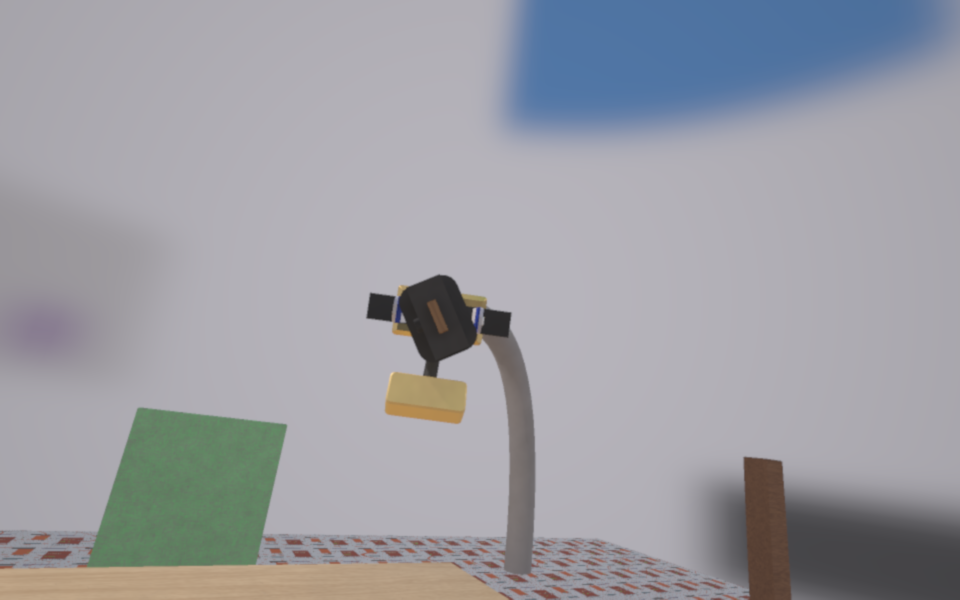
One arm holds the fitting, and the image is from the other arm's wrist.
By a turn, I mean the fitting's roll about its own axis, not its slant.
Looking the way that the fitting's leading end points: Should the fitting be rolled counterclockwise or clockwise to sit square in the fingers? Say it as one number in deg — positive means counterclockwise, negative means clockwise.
30
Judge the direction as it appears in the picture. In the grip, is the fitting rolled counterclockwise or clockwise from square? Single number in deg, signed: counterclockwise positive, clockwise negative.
30
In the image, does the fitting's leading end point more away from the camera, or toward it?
toward
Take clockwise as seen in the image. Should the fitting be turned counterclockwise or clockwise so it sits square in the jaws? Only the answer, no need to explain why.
clockwise
